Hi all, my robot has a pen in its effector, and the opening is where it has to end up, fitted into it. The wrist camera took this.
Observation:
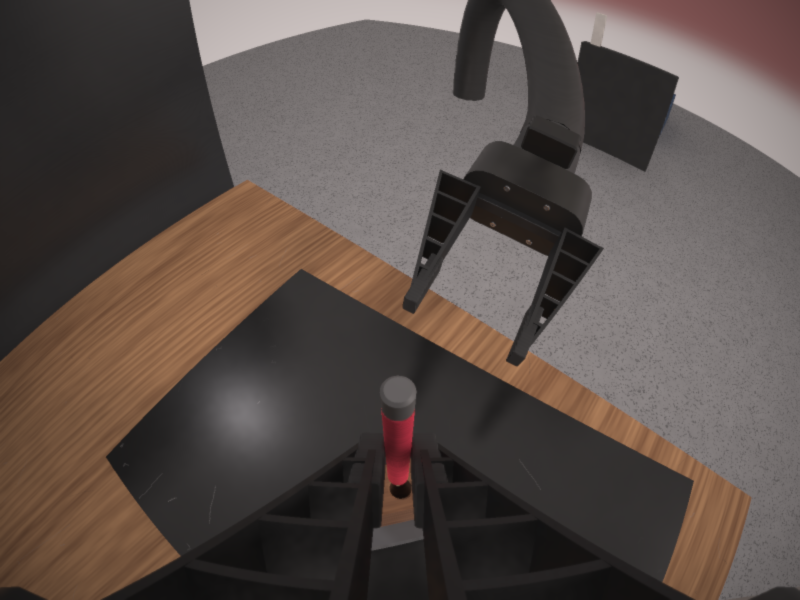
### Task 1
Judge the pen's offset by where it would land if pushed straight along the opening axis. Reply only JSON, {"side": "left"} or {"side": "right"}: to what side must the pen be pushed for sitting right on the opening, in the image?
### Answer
{"side": "right"}
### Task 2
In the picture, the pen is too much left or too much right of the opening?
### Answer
Too much left
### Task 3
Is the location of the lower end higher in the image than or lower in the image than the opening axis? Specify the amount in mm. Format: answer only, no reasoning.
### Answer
lower, 0.1 mm
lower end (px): (398, 485)
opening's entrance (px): (400, 487)
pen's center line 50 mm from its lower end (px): (398, 456)
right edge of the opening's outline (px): (411, 487)
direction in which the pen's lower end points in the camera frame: [0.00, 0.65, 0.76]
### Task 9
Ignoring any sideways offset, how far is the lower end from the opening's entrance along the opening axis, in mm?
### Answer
Can't tell exactly when looking along the axis: probably 1 to 22 mm. A look from the side would settle it.
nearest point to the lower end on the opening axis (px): (400, 485)
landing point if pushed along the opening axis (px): (398, 488)
